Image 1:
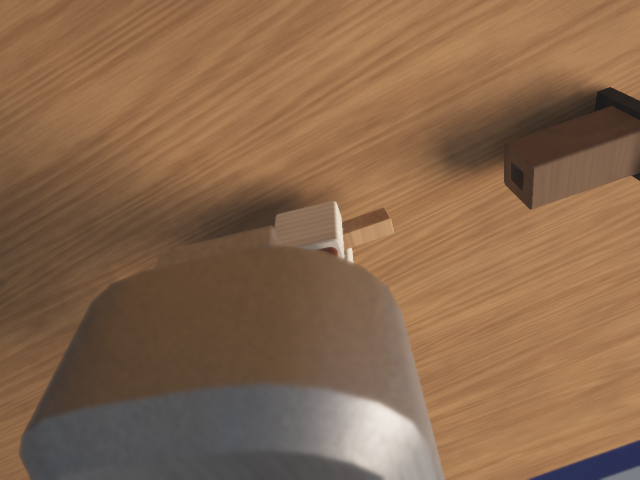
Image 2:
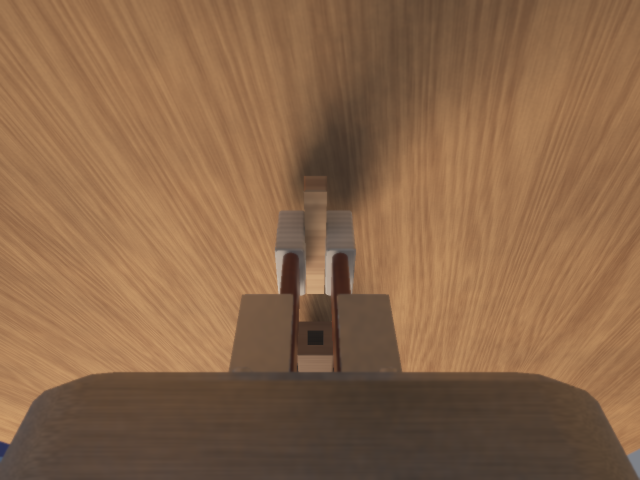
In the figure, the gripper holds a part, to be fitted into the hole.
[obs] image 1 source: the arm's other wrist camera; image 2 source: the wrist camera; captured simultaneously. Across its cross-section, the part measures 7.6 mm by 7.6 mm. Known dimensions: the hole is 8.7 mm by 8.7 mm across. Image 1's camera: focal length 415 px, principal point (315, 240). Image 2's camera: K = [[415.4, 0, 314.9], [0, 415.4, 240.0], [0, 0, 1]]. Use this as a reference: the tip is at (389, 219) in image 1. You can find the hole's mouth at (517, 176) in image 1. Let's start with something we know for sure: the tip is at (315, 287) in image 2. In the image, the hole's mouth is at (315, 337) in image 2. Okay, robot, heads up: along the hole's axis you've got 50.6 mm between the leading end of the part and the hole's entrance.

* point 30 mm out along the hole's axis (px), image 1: (441, 202)
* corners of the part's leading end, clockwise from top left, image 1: (385, 208), (390, 218), (393, 231), (388, 221)
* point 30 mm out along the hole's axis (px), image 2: (315, 310)
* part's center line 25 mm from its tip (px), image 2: (315, 254)
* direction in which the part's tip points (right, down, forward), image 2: [0.00, 0.62, 0.78]
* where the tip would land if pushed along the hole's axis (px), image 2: (315, 337)
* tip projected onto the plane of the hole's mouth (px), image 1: (516, 176)
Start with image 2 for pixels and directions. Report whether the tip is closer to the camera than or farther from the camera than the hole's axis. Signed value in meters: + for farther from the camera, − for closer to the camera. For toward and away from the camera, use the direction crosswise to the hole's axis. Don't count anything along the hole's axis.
0.000
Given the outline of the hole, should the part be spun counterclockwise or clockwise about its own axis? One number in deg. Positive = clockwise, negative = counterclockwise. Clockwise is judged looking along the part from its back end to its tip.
0.0
